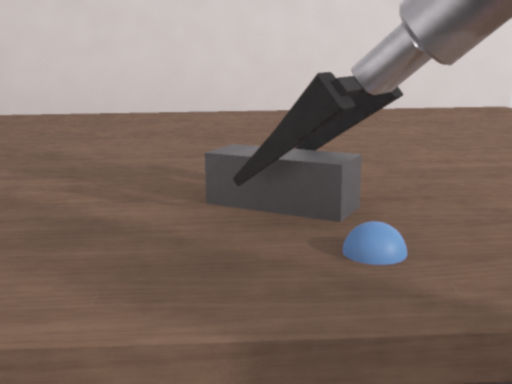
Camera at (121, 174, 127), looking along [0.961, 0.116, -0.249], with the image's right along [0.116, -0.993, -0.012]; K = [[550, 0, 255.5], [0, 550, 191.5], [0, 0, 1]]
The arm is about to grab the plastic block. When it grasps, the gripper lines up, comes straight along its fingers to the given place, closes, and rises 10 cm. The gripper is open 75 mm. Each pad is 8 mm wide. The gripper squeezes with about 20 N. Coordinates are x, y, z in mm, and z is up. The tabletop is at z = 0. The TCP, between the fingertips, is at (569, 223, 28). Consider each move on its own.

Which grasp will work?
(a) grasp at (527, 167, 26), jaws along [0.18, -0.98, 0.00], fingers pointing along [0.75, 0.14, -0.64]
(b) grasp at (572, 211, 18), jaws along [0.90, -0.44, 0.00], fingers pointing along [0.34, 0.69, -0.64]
(b)
